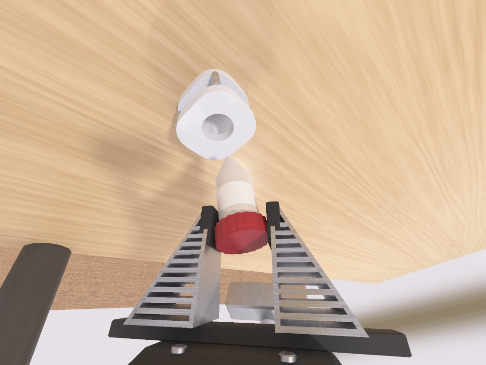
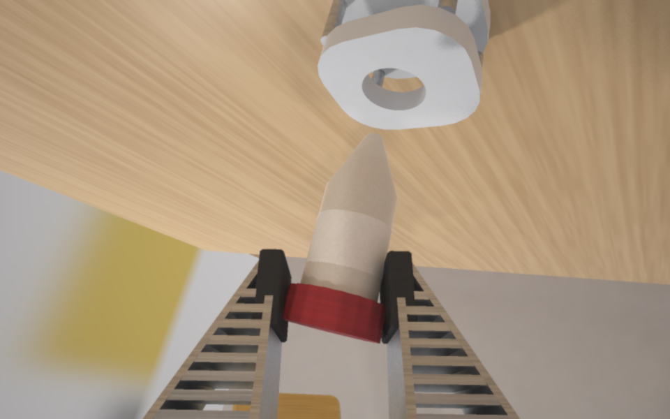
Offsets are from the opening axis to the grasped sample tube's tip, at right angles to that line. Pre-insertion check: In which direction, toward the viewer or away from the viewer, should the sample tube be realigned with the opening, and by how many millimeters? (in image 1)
Toward the viewer, 7 mm
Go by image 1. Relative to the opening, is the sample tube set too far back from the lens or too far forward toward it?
Too far back from the lens, 7 mm.
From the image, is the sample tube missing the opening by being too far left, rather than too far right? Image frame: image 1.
No
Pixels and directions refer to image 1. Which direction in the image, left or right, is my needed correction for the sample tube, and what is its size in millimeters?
Left, 4 mm
